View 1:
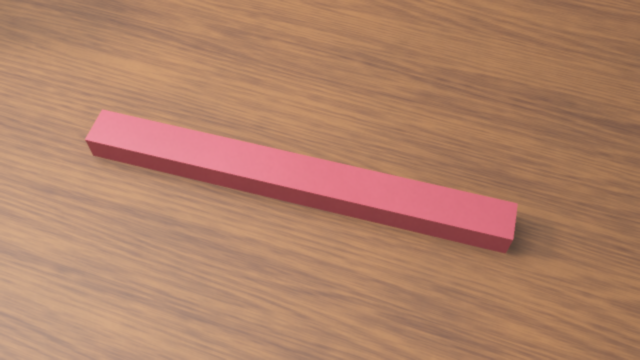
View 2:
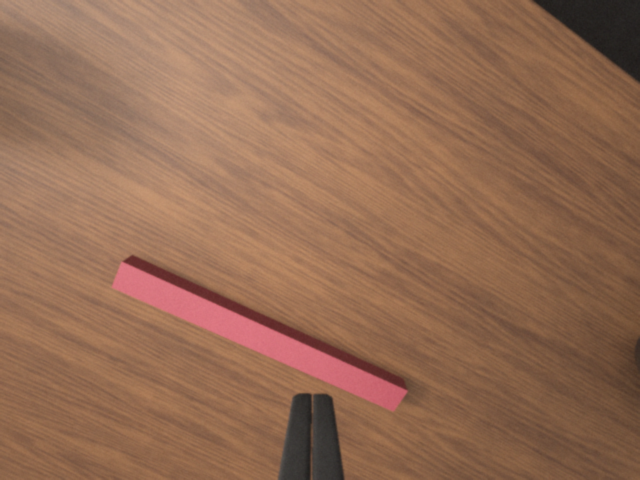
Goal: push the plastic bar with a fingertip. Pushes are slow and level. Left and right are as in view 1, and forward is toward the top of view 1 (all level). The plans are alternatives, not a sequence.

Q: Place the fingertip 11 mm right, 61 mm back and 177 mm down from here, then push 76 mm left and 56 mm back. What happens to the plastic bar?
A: It slides, and turns counterclockwise by about 20° (seen from above).

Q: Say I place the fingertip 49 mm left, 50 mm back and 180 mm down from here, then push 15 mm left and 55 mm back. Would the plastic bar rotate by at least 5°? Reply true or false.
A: true

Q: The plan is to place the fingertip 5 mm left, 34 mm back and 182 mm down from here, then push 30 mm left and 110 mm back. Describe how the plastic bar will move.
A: It slides, and turns counterclockwise by about 30° (seen from above).

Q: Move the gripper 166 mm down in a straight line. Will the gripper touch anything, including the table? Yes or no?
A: No

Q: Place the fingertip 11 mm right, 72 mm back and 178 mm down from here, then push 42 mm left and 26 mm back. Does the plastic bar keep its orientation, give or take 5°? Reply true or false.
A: true

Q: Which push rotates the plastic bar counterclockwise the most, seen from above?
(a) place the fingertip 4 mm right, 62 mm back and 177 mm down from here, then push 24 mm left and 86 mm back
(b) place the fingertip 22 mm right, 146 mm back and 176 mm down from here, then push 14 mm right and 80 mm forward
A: (b)

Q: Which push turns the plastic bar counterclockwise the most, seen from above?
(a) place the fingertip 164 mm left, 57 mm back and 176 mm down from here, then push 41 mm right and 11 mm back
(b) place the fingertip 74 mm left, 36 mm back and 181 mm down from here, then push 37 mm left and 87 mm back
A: (b)

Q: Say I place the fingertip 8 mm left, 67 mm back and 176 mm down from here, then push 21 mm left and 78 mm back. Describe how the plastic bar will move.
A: It slides, and turns clockwise by about 20° (seen from above).

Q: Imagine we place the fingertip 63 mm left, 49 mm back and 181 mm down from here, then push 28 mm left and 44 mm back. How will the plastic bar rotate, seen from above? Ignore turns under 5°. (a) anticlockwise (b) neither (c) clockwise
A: a
